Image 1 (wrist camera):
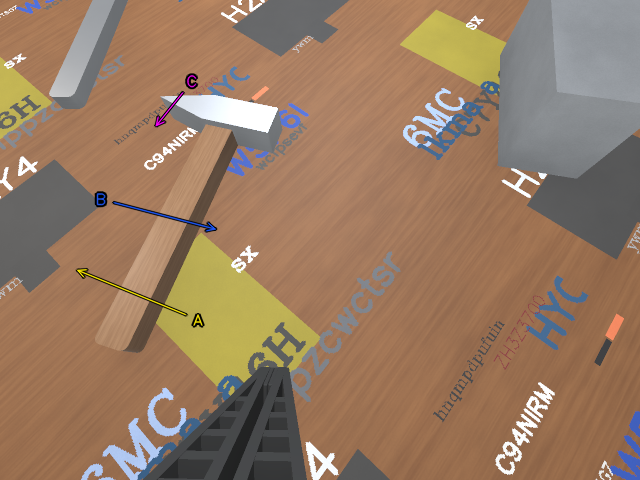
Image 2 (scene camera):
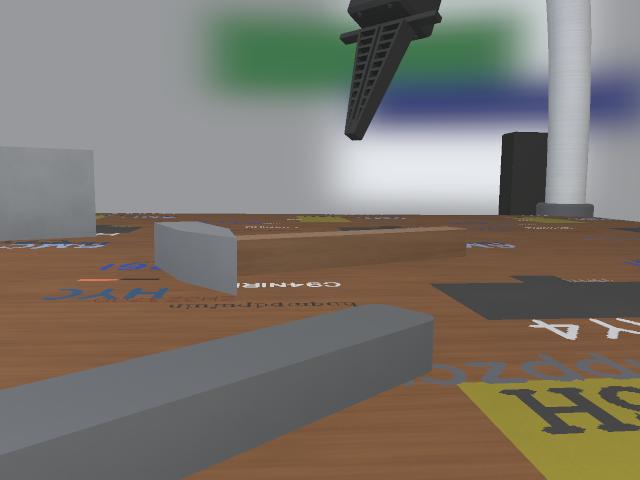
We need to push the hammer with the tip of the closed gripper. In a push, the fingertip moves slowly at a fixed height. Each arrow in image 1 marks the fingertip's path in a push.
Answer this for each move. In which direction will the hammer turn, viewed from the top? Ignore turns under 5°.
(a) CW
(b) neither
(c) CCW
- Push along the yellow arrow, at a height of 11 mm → a
